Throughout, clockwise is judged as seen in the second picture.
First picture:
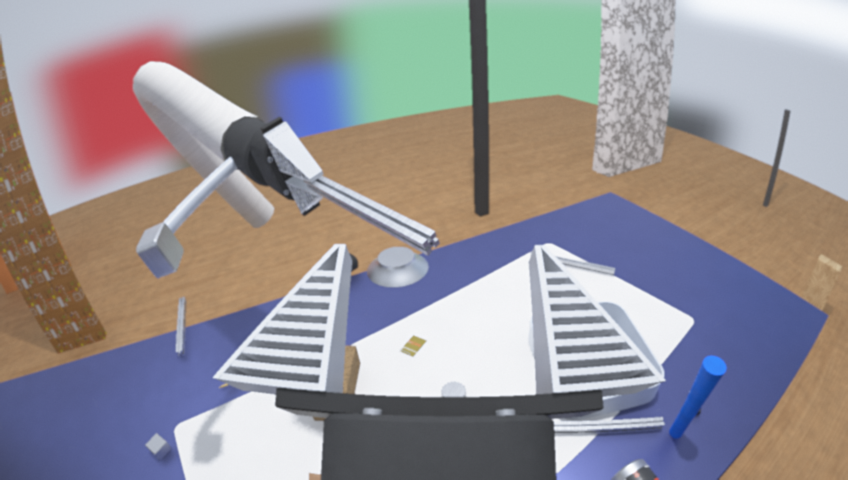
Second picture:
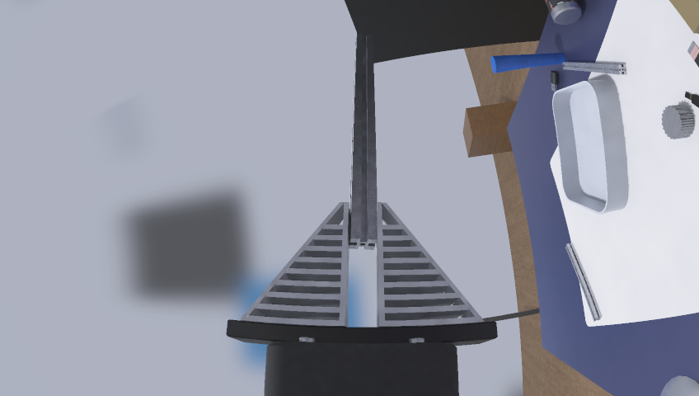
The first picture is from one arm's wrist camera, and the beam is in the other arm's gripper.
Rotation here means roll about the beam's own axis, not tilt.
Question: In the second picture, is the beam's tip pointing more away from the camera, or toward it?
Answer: Away
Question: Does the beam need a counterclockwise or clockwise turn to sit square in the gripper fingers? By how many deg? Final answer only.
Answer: Counterclockwise, 7°
